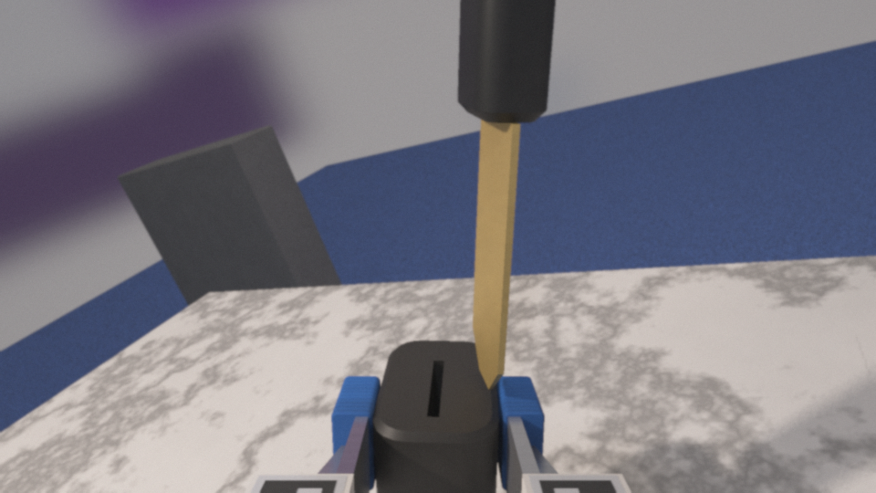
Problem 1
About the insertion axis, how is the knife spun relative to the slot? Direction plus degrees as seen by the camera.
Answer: CCW 14°

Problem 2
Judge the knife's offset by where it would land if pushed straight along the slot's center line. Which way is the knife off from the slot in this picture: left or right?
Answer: right

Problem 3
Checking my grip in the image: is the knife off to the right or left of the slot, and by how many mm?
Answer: Right, 11.2 mm

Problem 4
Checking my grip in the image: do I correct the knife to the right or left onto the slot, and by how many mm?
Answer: Left, 11.2 mm
